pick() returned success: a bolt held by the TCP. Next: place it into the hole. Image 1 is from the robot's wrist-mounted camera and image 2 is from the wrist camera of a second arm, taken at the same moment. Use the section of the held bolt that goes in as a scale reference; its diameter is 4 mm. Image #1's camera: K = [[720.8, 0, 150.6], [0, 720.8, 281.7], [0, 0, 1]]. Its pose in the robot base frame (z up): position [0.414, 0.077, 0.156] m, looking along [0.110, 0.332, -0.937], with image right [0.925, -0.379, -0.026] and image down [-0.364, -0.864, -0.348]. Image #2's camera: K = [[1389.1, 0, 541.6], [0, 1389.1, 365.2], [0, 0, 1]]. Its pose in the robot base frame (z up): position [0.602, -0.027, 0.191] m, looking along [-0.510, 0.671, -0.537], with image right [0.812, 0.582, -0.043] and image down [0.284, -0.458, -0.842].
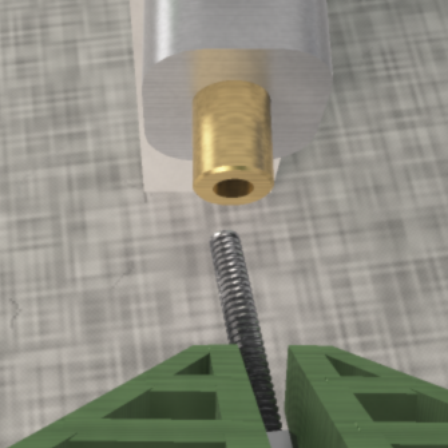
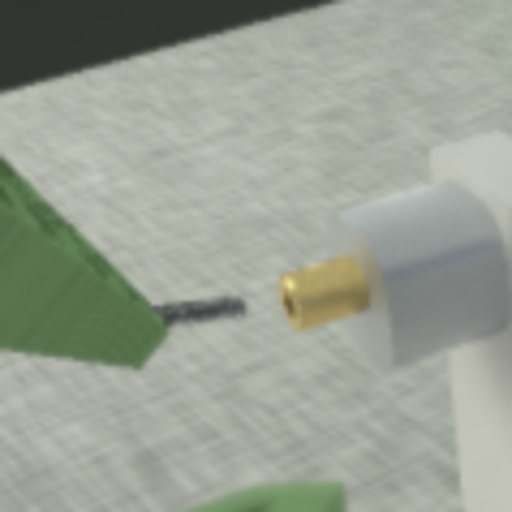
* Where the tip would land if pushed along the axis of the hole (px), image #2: (284, 293)
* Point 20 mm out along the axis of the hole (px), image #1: (237, 336)
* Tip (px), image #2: (242, 306)
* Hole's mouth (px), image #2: (289, 304)
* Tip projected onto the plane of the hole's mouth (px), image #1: (222, 183)
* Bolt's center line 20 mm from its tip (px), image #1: (254, 381)
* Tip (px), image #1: (224, 238)

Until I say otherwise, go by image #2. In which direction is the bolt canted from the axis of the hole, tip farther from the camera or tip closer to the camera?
Farther

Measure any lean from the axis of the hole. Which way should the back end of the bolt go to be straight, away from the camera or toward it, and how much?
Away from the camera, 14 degrees.
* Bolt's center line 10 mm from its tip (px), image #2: (188, 312)
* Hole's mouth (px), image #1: (233, 188)

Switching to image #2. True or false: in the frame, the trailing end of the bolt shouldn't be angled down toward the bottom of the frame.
False

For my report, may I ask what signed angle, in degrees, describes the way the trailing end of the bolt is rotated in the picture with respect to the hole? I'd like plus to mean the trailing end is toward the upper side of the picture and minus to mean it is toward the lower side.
+9°
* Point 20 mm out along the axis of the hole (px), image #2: (178, 338)
